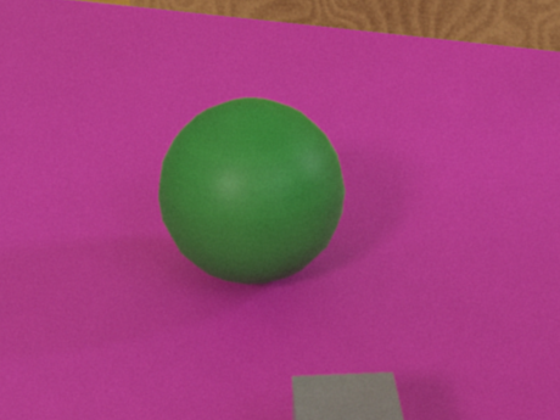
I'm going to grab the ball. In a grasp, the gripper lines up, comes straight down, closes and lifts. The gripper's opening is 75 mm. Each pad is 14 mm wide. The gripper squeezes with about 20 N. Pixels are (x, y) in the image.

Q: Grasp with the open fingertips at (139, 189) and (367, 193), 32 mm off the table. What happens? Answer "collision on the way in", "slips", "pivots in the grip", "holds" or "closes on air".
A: holds
